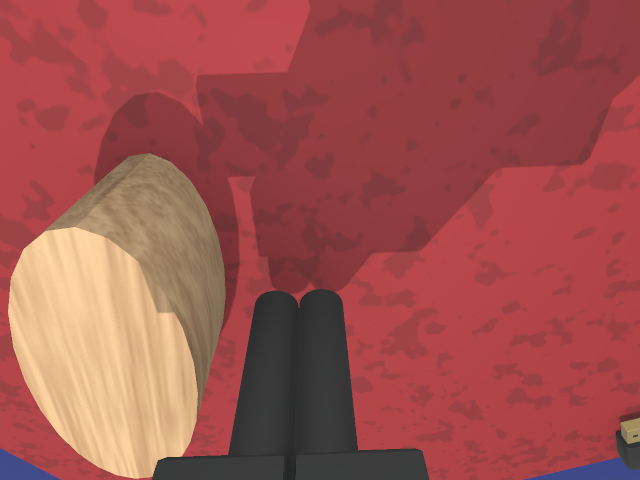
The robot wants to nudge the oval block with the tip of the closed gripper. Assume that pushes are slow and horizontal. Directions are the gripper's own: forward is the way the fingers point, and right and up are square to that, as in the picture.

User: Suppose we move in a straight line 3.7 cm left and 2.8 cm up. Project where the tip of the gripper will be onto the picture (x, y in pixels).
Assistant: (149, 240)

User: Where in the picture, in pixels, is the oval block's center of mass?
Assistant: (141, 331)

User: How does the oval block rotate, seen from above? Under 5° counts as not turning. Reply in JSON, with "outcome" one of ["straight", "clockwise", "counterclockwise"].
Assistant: {"outcome": "counterclockwise"}
